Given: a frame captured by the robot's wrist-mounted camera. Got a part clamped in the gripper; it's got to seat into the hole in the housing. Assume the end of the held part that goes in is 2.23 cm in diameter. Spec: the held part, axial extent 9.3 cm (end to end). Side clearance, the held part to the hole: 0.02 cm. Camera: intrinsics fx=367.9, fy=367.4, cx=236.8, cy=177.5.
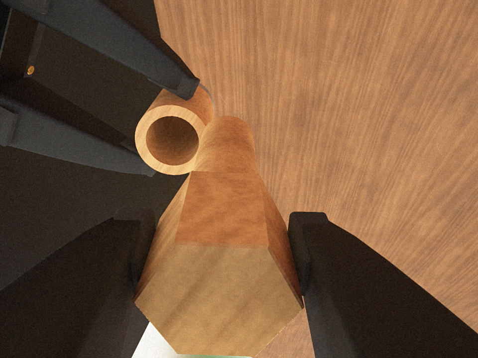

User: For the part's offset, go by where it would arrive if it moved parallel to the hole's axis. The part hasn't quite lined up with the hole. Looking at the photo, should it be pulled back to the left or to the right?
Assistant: It should be pulled back to the left.
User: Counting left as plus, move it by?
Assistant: 22.8 mm
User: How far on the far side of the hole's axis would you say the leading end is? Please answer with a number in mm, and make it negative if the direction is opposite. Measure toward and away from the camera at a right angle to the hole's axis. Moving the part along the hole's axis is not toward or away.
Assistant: -6.0
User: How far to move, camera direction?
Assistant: 6.0 mm away from the camera.
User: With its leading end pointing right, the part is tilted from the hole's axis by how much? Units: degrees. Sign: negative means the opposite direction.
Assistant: 1
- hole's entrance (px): (172, 141)
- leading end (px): (227, 140)
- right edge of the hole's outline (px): (198, 147)
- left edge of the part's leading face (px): (201, 135)
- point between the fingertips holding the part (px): (222, 226)
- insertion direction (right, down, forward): [-0.02, -0.44, 0.90]
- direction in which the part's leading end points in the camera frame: [-0.01, -0.44, 0.90]
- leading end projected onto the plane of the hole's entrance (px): (227, 140)
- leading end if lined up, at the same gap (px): (172, 142)
